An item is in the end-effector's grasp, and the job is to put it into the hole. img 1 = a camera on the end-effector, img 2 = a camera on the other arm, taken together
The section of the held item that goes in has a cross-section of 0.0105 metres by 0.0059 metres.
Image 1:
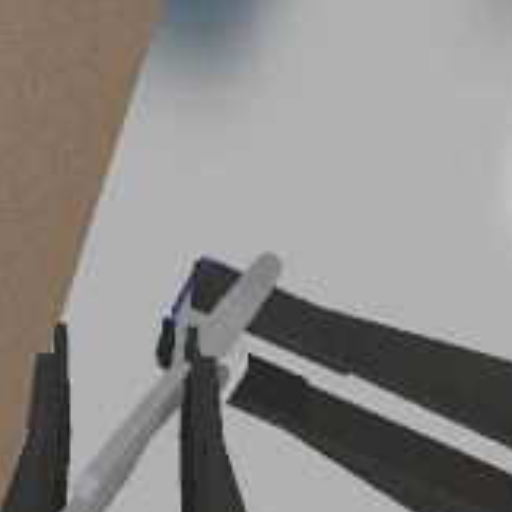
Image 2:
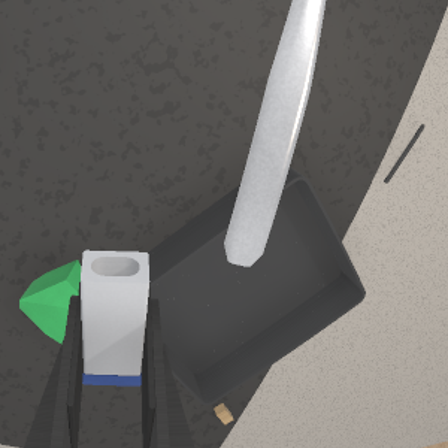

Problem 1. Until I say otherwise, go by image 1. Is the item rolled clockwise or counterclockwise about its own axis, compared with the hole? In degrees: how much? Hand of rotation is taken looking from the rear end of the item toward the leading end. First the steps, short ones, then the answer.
Across its leading end, its midline runs from (259, 267) to (273, 276)
Matched to the hole, that would run from (259, 267) to (273, 276)
So it's rolled about 0°
Answer: 0°

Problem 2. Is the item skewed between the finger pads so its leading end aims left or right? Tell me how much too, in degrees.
right, 16°

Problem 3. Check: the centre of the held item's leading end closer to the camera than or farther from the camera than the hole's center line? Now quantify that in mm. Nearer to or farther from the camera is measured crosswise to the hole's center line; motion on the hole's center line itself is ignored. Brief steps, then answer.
Image 1: leading end at (266, 271), hole at (208, 381)
Image 2: leading end at (239, 262), hole at (115, 266)
Let g be the gap along the axis, d the offset away from image 1's camera, and s the offset to the right in image 1
s ≈ 13.0 mm
In image 1 it looks -23.5 mm out along the axis: 0.57 g + 0.82 d - 0.04 s = -23.5
In image 2 it looks 2.1 mm out along the axis: 0.77 g - 0.3 d - 0.56 s = 2.1
Solving: g = 1.0 mm, d = -28.7 mm
Answer: closer, 28.7 mm

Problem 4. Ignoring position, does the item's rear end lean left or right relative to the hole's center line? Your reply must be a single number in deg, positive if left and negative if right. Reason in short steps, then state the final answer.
Leading end at (266, 271)
50 mm back along its center line: (219, 333)
If it were straight, that would be at (275, 412)
The difference has a component of 55.7 px left
At about 5.92 px/mm, that's 55.7 / 5.92 = 9.4 mm
Its rear end leans asin(9.4 / 50) = 11° that way, so its leading end points right
Answer: +11

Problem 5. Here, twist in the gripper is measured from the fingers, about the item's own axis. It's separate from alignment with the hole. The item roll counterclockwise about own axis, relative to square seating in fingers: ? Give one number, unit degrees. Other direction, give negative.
-26

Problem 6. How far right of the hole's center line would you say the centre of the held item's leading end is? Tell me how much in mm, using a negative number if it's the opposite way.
+13.0

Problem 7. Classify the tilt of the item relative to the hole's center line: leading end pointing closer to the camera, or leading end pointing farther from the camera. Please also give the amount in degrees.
farther, 17°

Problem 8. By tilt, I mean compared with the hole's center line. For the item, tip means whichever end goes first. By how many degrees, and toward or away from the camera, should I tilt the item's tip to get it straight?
17 degrees, toward the camera.
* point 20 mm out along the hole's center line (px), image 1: (207, 435)
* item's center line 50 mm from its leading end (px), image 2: (292, 70)
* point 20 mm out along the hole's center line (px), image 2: (117, 197)
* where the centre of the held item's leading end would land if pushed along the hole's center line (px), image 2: (238, 265)
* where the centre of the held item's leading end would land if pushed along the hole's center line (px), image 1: (266, 269)
